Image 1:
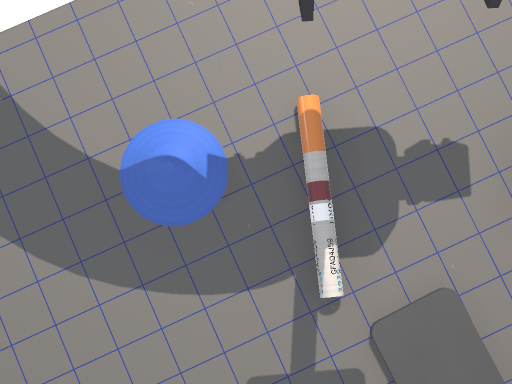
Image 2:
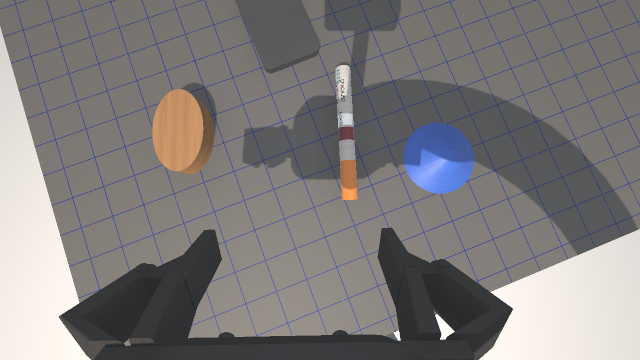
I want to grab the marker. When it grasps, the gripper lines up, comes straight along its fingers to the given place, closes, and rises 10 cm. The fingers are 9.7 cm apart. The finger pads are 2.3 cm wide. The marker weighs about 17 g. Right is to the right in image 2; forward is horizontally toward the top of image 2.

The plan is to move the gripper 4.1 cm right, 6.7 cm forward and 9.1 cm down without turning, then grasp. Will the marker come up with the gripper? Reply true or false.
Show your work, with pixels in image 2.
Open fingertips: (299, 160) and (393, 160)
Their height above the table: 1.1 cm
Way in: clear.
The fingers overlap it by 1.3 cm from their tips.
Width at the pads: 1.5 cm
Once gripped, the pads press on it head-on.
Weight: about 17 g
Center of mass: (346, 133)
The pads can hold that.
Answer: true

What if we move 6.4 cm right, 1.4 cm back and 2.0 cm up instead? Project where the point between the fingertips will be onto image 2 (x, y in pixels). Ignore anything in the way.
(420, 277)

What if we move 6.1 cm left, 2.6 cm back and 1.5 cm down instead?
(207, 280)
